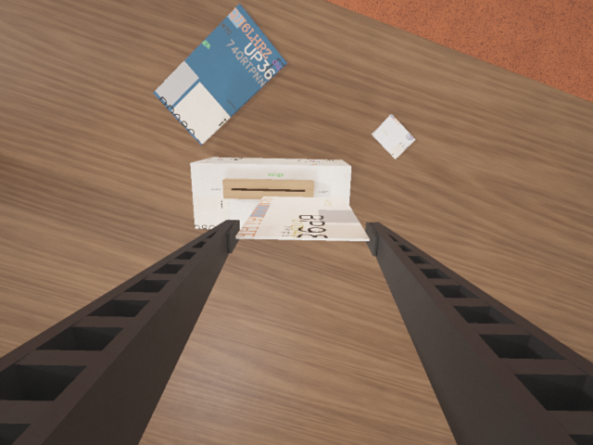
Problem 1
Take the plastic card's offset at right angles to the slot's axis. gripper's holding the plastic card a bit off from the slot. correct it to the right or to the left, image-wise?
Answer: to the left
